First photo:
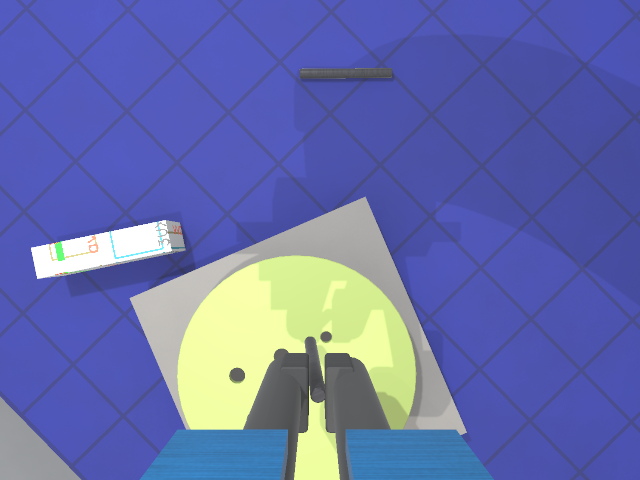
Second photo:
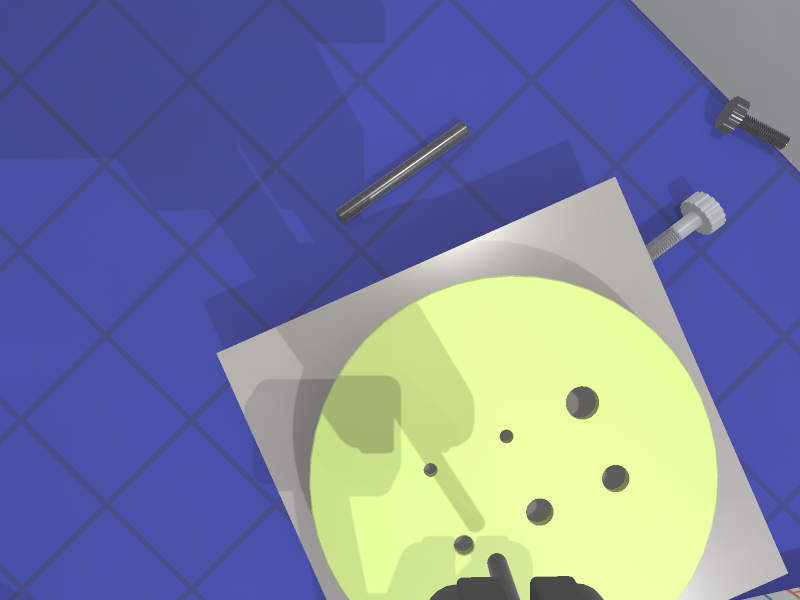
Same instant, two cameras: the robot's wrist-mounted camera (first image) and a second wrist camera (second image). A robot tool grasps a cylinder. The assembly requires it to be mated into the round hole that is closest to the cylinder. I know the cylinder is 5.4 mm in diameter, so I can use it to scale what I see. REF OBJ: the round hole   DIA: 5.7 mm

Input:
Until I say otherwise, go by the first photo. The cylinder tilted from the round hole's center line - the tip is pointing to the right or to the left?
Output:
Left
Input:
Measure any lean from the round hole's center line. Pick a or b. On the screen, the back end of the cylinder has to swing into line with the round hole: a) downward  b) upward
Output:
b
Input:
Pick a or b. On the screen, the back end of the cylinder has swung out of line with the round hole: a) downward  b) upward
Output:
a
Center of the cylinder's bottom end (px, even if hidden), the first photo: [310, 341]
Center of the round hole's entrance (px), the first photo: [326, 337]
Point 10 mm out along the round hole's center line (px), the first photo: [326, 342]
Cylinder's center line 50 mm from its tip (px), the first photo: [317, 389]
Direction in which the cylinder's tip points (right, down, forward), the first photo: [-0.07, -0.10, 0.99]
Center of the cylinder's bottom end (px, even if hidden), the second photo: [497, 562]
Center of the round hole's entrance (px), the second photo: [464, 545]
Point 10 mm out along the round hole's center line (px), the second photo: [468, 560]
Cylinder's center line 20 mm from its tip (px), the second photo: [505, 591]
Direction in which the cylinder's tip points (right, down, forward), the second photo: [0.06, 0.09, 0.99]
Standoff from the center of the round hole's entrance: 0.011 m
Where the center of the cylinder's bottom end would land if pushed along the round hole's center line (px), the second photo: [490, 546]
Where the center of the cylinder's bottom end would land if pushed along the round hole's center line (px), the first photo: [310, 336]
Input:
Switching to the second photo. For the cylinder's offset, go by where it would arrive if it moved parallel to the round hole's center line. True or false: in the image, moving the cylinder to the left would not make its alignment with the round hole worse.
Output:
True
